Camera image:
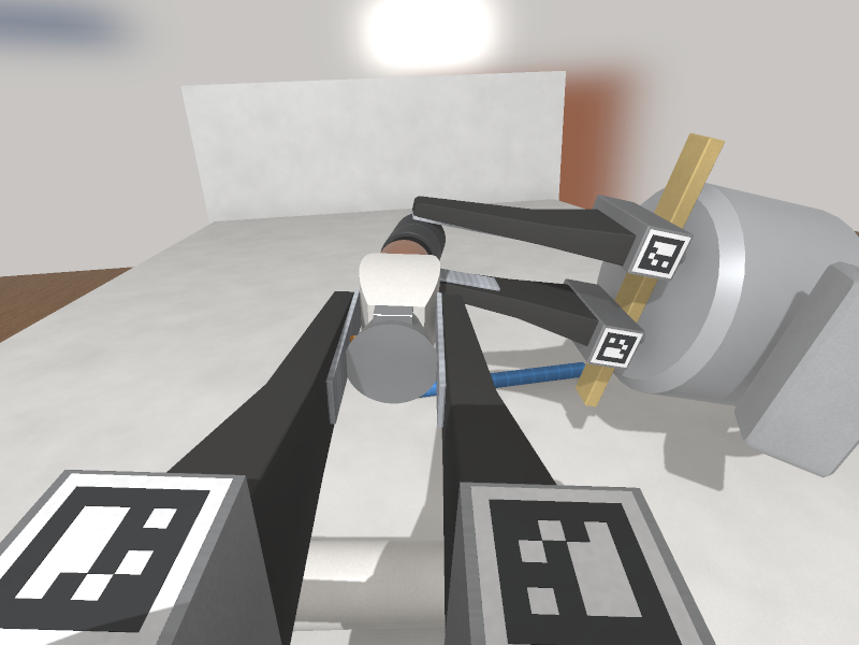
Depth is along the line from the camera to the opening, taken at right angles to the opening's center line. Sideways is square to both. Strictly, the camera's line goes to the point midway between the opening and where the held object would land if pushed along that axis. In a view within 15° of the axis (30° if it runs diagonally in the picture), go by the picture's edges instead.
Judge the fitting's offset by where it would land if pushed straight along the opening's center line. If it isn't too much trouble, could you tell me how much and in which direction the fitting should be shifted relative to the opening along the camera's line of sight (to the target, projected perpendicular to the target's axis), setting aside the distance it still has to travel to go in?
2 mm away from the camera
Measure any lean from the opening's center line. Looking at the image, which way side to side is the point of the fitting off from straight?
Left
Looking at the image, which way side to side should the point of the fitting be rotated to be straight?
Right
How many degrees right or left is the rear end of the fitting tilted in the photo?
8° right.
